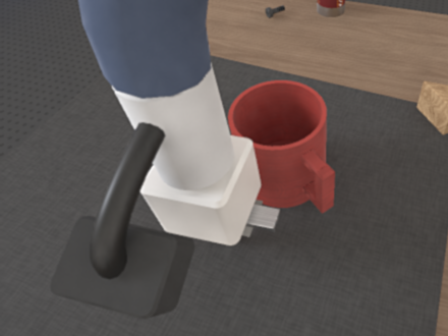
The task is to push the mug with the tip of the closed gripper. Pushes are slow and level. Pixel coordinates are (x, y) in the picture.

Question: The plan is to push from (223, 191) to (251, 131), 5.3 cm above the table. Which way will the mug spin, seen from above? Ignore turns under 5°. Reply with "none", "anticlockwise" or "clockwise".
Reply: clockwise
